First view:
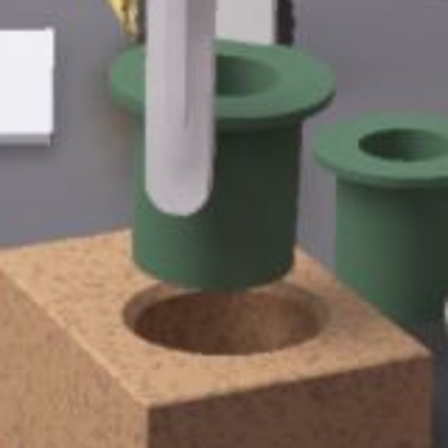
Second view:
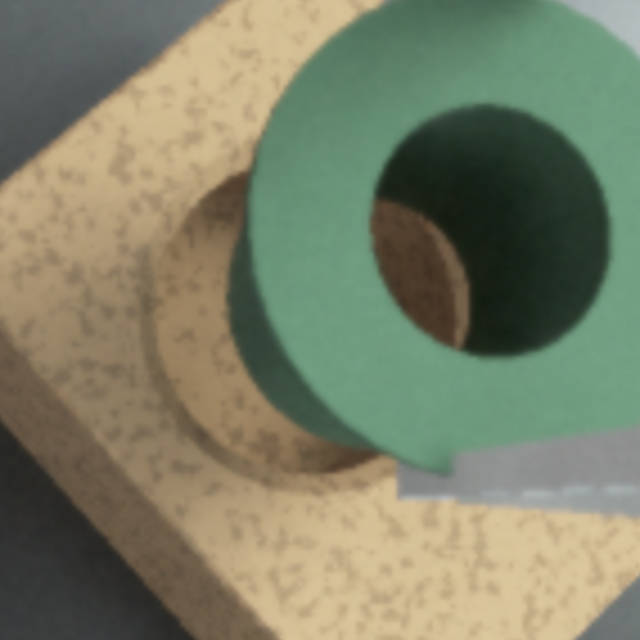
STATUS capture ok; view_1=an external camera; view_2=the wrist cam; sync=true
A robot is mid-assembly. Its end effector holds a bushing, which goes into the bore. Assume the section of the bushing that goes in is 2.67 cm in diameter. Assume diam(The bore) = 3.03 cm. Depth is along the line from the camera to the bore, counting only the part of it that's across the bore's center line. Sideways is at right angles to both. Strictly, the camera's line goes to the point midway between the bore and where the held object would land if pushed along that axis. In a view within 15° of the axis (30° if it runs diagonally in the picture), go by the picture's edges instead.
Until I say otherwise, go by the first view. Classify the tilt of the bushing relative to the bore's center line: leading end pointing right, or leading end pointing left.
left

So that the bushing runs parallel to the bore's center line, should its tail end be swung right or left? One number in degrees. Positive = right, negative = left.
-2

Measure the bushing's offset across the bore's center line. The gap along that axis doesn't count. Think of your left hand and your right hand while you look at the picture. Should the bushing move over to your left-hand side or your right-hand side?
It should move over to the right-hand side.

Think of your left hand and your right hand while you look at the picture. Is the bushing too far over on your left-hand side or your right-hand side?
It's too far over on the left-hand side.

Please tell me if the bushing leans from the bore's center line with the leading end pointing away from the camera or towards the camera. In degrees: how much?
2° away

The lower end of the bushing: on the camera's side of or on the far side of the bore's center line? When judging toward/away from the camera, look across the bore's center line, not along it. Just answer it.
far side

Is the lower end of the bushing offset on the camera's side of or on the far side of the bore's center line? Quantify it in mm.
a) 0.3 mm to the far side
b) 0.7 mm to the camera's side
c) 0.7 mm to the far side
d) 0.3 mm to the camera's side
c
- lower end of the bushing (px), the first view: (213, 257)
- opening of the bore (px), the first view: (226, 313)
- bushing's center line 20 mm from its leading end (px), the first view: (218, 143)
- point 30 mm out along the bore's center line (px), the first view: (227, 141)
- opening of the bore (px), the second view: (315, 314)
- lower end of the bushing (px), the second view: (372, 301)
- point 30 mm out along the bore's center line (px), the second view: (428, 265)
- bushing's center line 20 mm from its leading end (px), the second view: (442, 260)
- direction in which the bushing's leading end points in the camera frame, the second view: [-0.26, 0.03, 0.96]
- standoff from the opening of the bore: 9.7 mm
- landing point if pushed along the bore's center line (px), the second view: (338, 315)
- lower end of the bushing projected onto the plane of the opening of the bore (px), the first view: (213, 312)

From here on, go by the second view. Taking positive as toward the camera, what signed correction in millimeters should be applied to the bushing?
+2.1 mm

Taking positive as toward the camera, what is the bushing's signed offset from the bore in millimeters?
-2.1 mm
